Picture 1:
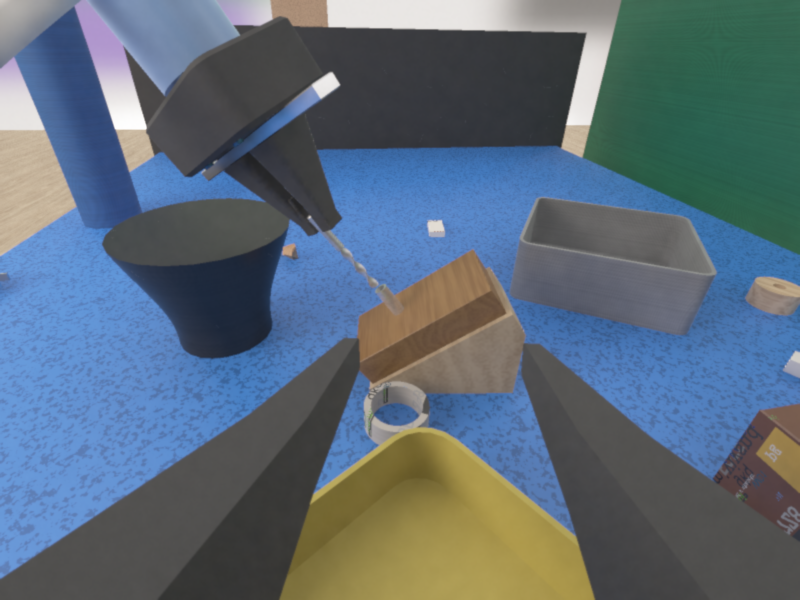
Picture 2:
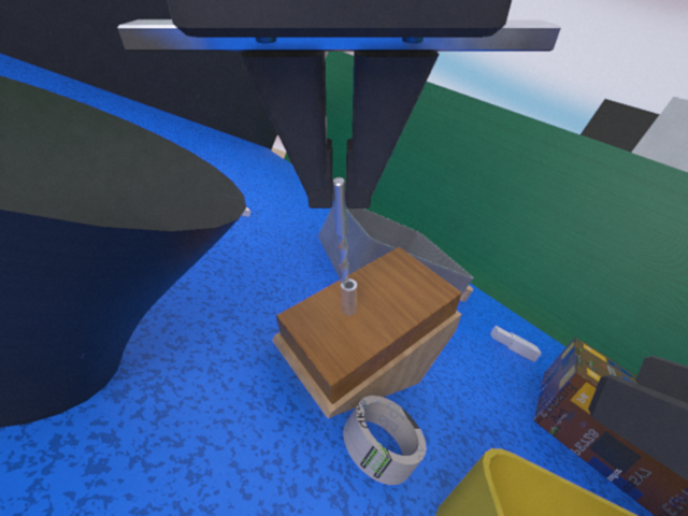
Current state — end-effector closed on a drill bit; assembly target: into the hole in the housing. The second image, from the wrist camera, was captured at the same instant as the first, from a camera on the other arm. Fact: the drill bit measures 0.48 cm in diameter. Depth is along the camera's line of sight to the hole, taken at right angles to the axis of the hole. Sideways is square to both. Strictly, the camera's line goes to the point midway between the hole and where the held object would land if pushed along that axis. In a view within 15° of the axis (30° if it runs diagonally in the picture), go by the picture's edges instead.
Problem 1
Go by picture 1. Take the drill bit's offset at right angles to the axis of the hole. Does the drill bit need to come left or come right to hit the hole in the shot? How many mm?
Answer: Right, 1.3 mm
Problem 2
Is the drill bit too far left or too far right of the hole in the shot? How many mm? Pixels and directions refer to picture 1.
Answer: Left, 1.3 mm
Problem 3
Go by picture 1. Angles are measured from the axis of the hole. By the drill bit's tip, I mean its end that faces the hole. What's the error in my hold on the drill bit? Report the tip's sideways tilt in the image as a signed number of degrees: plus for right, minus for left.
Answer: 3°
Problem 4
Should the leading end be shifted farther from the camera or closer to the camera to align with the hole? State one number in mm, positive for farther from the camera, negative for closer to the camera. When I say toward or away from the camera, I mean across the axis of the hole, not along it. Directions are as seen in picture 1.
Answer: -1.6
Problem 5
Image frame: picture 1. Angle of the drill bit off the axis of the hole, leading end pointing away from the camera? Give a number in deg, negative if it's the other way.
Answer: 0
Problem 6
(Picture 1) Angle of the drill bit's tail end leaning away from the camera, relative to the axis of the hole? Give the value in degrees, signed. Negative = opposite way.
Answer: 0
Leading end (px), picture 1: [375, 286]
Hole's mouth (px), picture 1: [380, 288]
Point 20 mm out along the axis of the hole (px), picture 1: [359, 263]
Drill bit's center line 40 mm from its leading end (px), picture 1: [329, 236]
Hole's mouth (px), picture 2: [348, 284]
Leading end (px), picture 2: [344, 281]
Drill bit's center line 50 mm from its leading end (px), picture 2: [339, 192]
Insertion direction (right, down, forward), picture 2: [0.02, 0.73, 0.68]
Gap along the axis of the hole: 2.5 mm
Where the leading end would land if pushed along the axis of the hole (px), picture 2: [344, 285]
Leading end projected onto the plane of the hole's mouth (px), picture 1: [378, 289]
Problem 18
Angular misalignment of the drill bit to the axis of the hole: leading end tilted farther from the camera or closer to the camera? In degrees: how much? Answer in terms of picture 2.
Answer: Farther, 2°
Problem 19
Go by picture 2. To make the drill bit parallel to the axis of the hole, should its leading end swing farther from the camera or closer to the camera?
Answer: Closer
